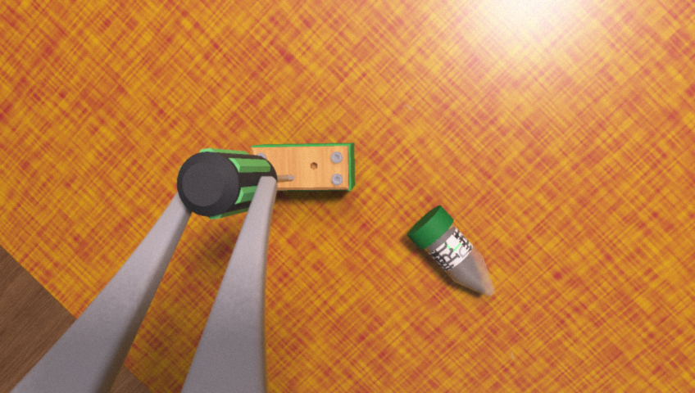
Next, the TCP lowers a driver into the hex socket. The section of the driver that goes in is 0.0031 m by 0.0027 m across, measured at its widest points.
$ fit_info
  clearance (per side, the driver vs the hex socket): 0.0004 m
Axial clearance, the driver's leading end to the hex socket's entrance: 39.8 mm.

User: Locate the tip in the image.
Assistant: [291, 177]

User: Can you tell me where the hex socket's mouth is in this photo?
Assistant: [313, 166]

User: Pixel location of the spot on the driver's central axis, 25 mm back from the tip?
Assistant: [275, 178]

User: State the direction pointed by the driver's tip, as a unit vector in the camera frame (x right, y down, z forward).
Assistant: [0.15, -0.05, 0.99]

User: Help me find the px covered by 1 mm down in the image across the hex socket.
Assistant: 2.0

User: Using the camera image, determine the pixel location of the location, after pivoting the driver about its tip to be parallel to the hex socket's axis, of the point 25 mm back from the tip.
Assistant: [279, 183]

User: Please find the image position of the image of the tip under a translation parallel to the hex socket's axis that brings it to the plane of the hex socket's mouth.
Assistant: [306, 170]

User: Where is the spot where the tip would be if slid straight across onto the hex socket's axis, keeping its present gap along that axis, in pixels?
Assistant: [299, 172]

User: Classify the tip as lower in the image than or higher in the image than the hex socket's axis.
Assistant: Lower

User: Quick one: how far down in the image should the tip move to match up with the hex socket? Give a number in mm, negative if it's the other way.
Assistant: -2.4

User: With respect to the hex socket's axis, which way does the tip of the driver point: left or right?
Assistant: Right

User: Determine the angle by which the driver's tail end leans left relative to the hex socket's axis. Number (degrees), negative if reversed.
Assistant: 3

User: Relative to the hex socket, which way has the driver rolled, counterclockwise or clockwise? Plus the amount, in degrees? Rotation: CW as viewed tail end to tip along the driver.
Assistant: Can't tell exactly from this view: probably between 12 degrees clockwise and 28 degrees counterclockwise. A closer look or another angle would help.

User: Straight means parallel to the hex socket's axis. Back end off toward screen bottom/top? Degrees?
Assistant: Toward screen top, 4°
